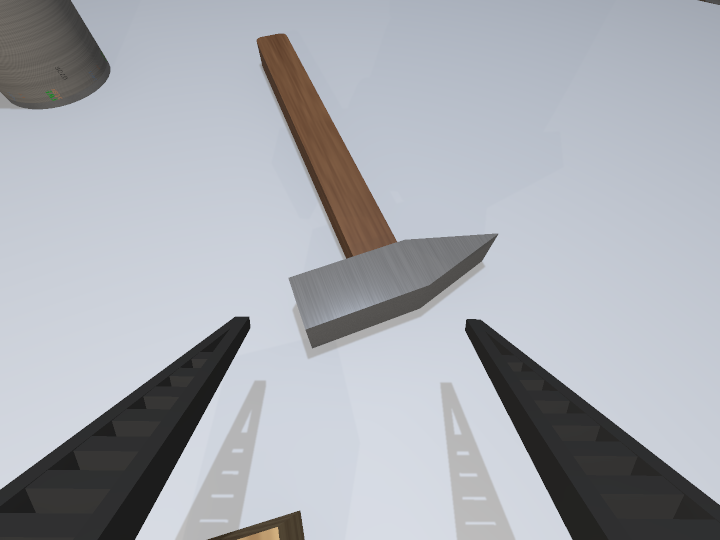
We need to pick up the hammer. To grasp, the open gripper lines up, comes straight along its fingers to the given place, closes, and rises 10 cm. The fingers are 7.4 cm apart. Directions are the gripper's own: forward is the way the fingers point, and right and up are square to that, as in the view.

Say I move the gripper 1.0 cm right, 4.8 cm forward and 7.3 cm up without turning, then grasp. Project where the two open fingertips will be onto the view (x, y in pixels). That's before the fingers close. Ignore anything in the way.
(293, 102) and (477, 105)

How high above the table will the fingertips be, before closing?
7.3 cm

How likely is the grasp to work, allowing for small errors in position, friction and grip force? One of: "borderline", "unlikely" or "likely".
unlikely
